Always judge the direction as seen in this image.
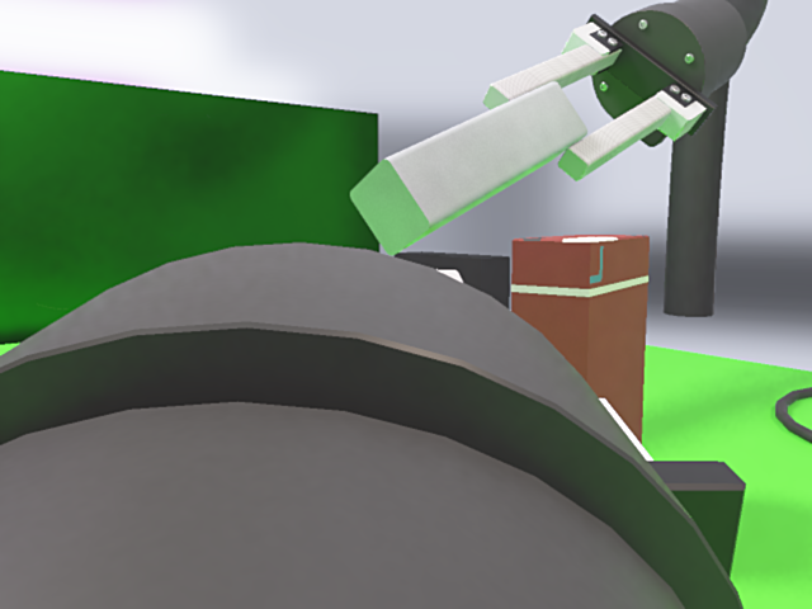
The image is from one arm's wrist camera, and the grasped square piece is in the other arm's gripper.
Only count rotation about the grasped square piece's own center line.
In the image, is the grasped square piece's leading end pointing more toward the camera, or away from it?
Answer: toward
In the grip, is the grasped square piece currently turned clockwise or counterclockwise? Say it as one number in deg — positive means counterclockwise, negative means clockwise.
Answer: -20
